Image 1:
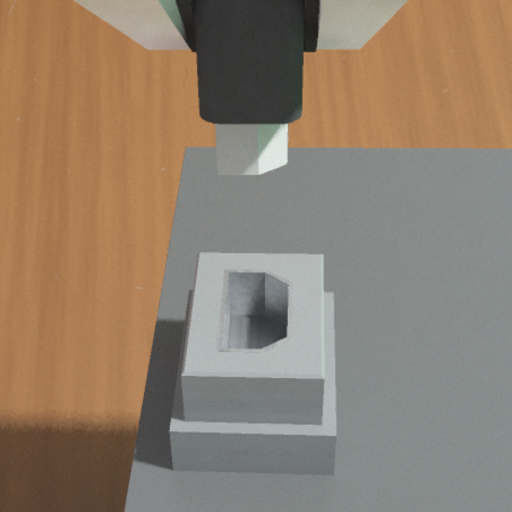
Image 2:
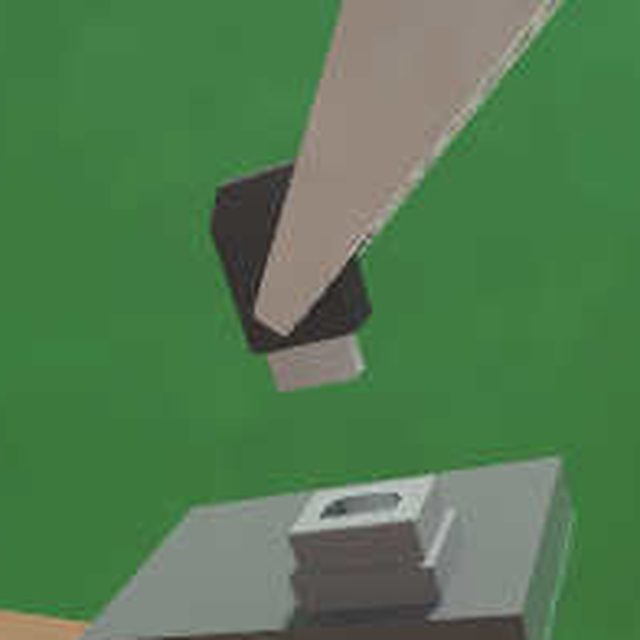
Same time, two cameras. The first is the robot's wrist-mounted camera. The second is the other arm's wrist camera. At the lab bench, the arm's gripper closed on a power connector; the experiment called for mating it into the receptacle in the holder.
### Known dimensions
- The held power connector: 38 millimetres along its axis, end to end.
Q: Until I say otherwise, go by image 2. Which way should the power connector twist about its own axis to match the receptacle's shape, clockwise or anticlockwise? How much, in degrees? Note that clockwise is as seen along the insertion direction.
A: 0°
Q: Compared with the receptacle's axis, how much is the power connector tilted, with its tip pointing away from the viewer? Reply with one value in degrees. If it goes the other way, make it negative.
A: 0
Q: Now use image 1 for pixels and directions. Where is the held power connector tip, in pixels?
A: (254, 140)
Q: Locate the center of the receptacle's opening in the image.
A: (256, 309)
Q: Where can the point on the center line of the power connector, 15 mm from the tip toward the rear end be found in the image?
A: (253, 26)
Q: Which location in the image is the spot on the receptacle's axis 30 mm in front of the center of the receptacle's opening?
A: (254, 124)
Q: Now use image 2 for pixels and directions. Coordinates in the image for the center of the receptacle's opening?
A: (361, 504)
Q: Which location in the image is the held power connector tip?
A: (324, 377)
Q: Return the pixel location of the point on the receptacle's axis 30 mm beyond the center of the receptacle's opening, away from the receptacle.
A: (320, 366)
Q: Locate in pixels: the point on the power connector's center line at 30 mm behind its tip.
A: (276, 218)
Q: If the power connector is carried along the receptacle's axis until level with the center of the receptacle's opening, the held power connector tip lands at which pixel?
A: (361, 504)
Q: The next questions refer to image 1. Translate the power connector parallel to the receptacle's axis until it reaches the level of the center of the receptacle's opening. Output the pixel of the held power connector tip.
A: (256, 309)
